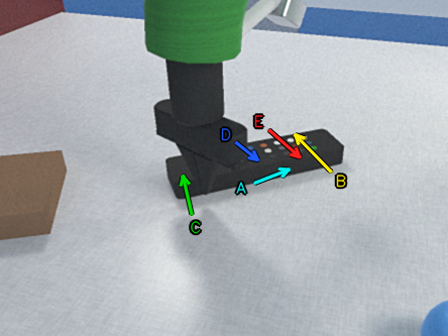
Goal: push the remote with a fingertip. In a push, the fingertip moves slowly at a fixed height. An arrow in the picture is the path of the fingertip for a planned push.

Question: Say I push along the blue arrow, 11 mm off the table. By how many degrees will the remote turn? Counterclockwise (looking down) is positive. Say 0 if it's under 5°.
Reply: 0
